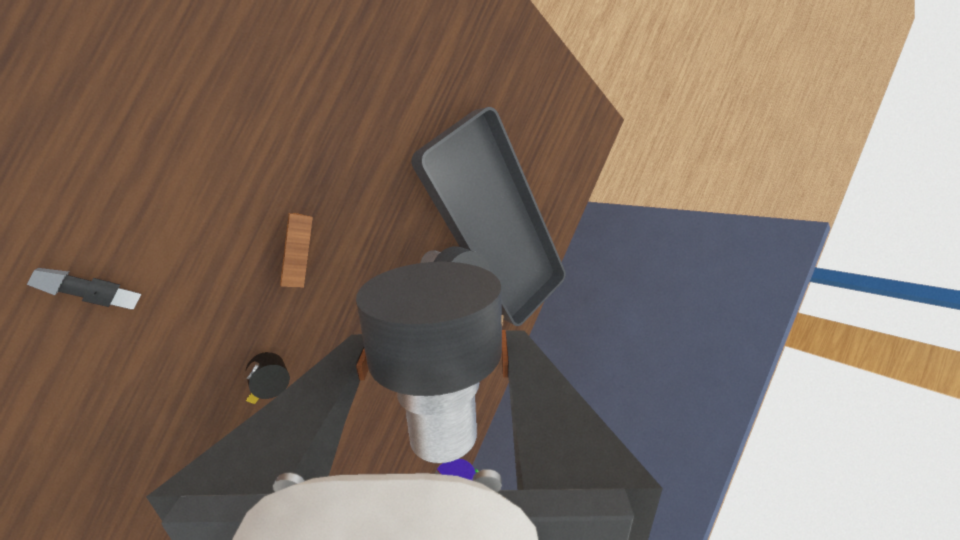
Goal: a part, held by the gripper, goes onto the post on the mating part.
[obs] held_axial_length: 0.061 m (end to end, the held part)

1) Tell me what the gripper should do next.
Tilt the part's tail end 4° toward the viewer, pivoting on its leading end. Shift the part 2.8 mm to the right and 1.2 mm away from the viewer. Then push it straight on.

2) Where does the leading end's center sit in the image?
[443, 435]

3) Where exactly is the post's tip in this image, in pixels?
[454, 477]

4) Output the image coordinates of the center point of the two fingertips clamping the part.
[438, 337]

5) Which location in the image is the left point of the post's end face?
[433, 480]

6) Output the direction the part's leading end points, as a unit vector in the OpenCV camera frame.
[0.03, 0.92, 0.38]

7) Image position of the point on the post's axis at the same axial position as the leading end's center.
[450, 431]

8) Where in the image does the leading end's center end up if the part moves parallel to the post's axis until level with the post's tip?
[448, 481]
